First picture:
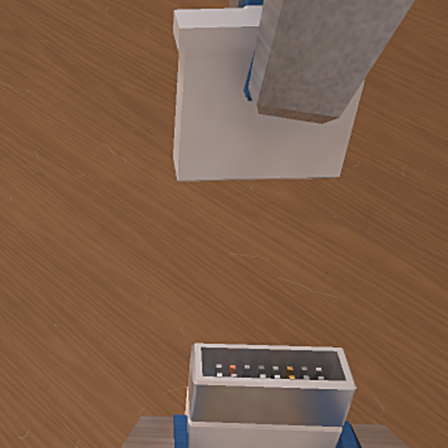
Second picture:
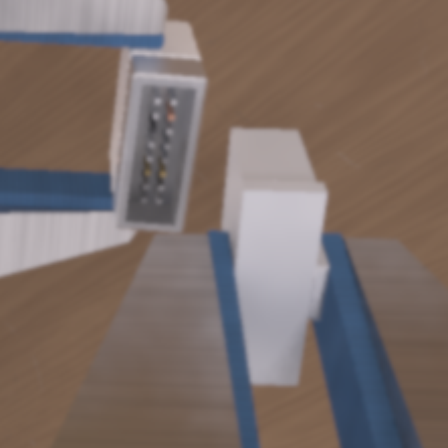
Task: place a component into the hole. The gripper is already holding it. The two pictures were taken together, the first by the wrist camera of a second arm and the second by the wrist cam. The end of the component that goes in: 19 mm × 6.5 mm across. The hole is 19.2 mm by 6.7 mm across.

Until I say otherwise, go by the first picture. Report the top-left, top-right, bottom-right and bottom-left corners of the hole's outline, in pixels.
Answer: [200, 347], [337, 351], [346, 381], [202, 376]
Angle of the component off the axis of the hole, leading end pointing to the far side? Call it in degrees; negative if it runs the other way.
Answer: 3
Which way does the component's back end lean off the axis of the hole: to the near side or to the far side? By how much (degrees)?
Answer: Near side, 3°
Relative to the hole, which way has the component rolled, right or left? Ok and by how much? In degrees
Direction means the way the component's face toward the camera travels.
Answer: Right, 4°
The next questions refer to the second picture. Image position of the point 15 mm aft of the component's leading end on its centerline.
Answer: [271, 290]
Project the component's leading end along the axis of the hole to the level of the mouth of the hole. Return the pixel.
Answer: [225, 124]
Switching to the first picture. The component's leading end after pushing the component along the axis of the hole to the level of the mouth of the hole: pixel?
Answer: [229, 331]
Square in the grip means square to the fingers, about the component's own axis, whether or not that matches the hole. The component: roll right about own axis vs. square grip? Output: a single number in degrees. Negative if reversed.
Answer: 0
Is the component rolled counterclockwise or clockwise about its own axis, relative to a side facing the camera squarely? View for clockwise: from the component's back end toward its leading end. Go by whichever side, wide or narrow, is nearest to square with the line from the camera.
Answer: Counterclockwise
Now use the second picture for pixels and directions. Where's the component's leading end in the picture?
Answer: [254, 213]
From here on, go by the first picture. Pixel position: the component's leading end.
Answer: [253, 168]
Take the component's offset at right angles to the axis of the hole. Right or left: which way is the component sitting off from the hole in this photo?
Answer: left
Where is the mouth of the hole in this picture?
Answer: [271, 363]
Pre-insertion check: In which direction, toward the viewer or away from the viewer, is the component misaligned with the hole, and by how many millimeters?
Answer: Away from the viewer, 6.4 mm
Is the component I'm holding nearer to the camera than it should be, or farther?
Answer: It's farther than it should be.
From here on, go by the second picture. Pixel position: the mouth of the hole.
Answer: [159, 157]
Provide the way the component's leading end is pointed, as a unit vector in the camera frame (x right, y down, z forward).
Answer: [0.08, -0.50, 0.86]
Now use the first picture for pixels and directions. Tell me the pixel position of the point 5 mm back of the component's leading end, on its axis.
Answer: [260, 125]
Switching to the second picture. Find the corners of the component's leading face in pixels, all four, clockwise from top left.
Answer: [230, 127], [297, 128], [275, 291], [215, 289]
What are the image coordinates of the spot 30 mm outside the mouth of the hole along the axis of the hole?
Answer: [180, 282]
